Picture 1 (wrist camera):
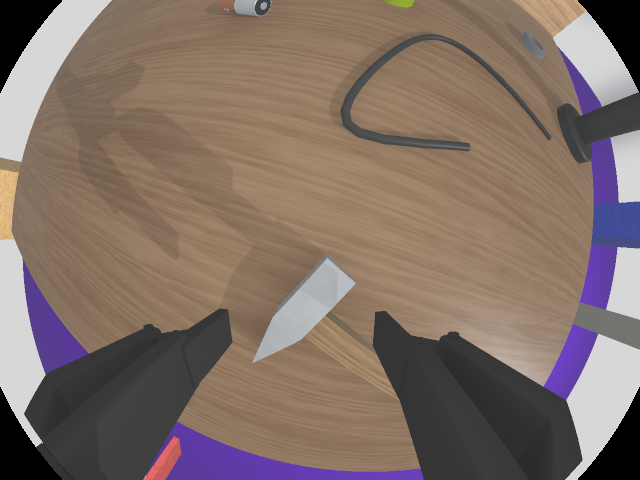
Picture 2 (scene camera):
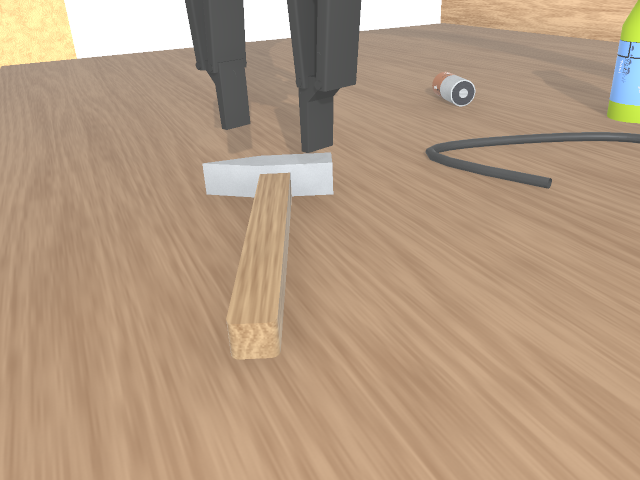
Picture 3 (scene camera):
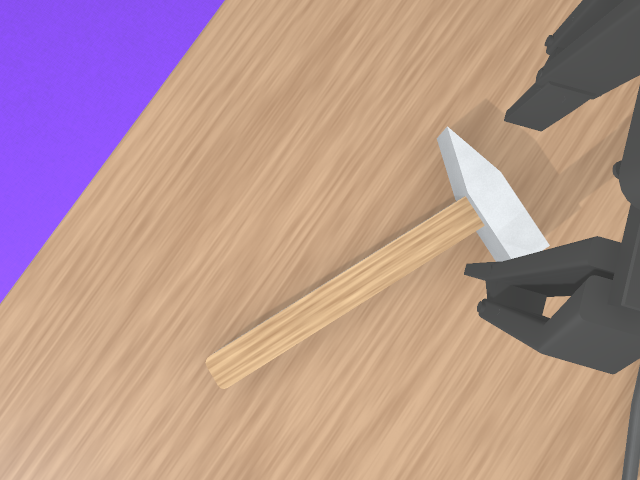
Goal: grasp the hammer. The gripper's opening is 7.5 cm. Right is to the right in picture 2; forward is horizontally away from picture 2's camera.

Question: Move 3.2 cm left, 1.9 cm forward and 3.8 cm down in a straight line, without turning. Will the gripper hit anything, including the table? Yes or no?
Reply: Yes
